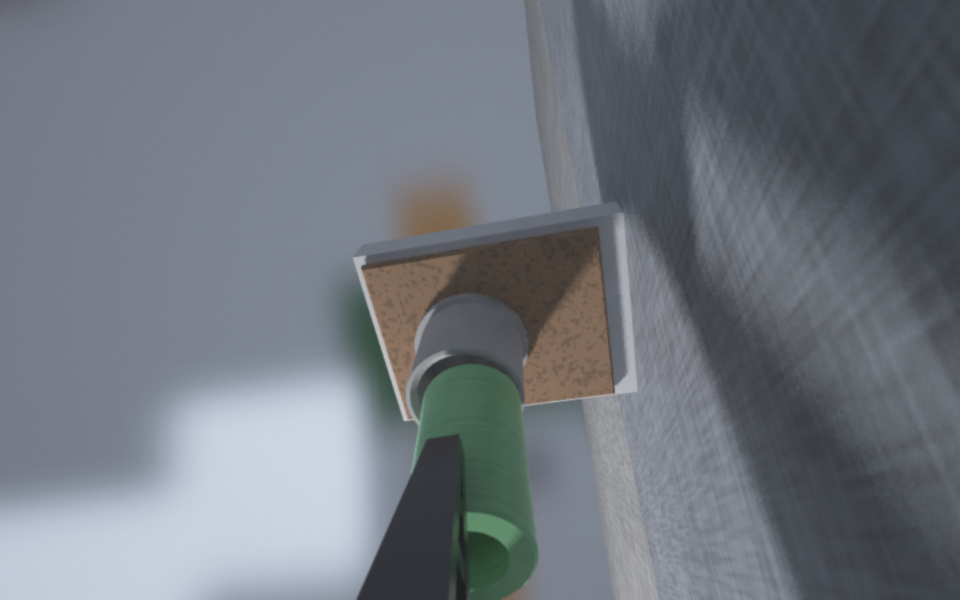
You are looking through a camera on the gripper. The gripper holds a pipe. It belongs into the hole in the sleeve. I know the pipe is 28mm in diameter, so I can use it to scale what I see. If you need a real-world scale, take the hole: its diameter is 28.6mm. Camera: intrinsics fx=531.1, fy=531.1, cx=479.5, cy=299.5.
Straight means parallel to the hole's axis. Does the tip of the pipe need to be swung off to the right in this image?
Yes.
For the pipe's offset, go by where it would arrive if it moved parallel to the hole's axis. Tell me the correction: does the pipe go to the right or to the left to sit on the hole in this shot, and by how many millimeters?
To the left, 2.2 millimeters
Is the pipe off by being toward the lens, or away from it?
Toward the lens, 0.9 mm.
